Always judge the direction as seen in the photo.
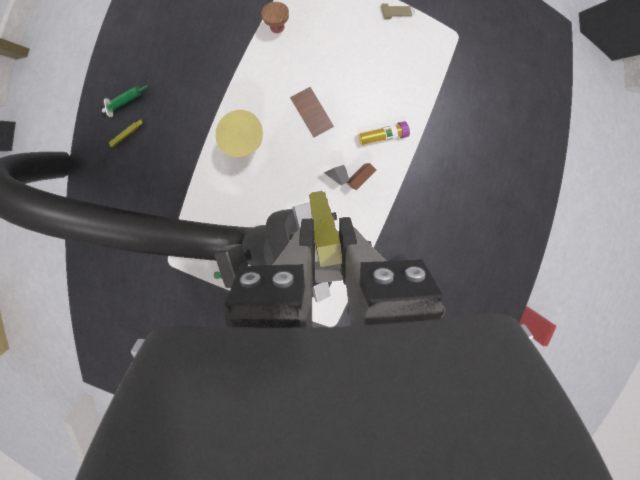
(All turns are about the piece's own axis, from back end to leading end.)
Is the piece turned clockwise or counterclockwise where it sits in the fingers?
Counterclockwise
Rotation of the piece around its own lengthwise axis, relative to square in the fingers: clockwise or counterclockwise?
Counterclockwise
